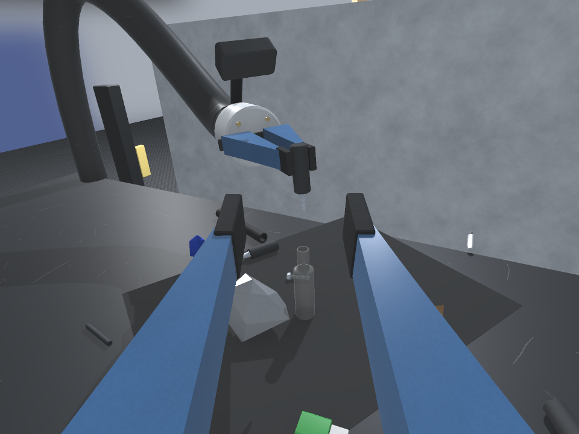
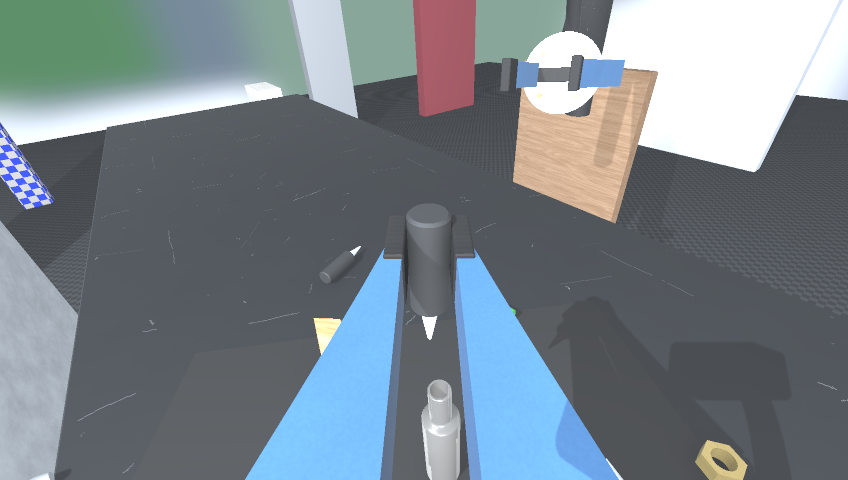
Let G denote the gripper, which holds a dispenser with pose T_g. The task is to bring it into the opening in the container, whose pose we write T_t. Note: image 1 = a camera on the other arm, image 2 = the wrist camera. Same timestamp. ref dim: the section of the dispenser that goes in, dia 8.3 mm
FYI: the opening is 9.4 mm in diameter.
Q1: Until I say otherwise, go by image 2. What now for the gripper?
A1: Tilt the dispenser's top 2 degrees left, pivoting on its leading end. Shift the dispenser 3 mm right and 1 mm away from the camera. Then push it straight in.
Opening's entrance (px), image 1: x=302, y=249
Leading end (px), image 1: x=304, y=212
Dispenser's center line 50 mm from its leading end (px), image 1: x=299, y=158
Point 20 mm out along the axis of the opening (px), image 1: x=302, y=230
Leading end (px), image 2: x=429, y=337
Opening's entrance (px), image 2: x=439, y=389
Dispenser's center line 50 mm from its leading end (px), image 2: x=428, y=242
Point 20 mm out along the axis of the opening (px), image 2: x=438, y=363
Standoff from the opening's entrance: 38 mm
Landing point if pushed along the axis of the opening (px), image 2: x=433, y=391
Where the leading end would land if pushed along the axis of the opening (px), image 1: x=305, y=247
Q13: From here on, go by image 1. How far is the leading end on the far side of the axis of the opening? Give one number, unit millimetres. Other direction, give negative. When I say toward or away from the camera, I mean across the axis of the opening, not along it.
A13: 2
